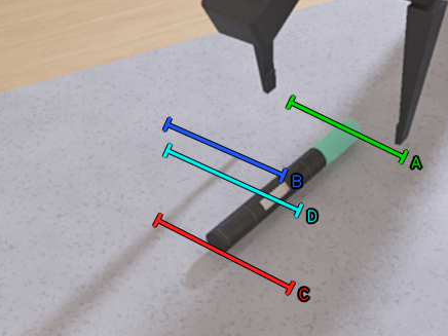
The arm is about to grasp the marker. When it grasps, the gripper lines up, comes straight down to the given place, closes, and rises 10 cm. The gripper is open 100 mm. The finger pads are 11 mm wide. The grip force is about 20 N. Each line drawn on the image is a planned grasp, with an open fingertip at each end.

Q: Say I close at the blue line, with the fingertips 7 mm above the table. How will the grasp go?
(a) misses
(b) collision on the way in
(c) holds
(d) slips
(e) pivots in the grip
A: b
